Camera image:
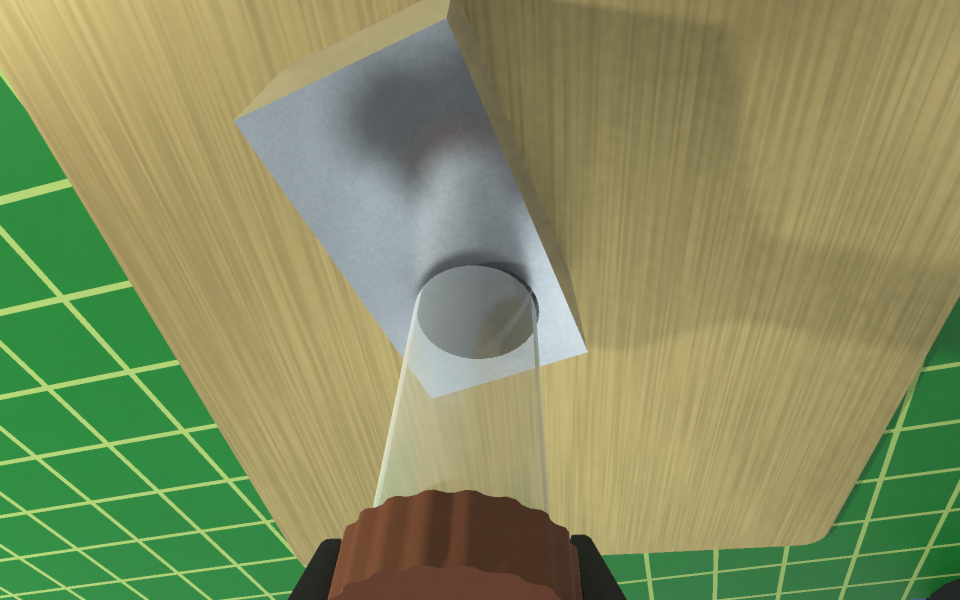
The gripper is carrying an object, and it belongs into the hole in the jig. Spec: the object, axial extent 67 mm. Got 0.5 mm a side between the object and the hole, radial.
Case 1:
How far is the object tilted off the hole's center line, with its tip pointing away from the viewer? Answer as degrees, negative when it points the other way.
0
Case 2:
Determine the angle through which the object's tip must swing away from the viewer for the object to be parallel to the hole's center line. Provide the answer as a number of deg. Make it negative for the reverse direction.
0
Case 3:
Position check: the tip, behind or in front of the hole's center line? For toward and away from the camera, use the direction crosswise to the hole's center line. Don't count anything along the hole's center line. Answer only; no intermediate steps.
in front
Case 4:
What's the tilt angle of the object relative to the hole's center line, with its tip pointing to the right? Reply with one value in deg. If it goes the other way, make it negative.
2
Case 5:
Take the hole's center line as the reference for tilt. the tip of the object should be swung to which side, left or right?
left
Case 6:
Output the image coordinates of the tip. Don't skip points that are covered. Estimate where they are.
(475,313)
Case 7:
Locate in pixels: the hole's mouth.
(478,314)
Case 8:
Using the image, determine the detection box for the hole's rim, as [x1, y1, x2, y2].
[417, 264, 539, 358]
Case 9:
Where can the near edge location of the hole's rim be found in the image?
(478,264)
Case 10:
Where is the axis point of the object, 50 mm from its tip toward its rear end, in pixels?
(462,512)
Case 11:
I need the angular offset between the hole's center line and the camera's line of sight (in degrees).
40°
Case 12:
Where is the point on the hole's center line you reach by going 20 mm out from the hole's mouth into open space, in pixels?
(478,376)
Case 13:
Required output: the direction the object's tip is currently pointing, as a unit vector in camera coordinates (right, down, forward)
[0.03, -0.61, 0.79]
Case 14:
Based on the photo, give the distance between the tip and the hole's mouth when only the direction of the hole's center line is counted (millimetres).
2.0 mm
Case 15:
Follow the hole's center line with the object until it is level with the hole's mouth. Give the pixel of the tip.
(475,307)
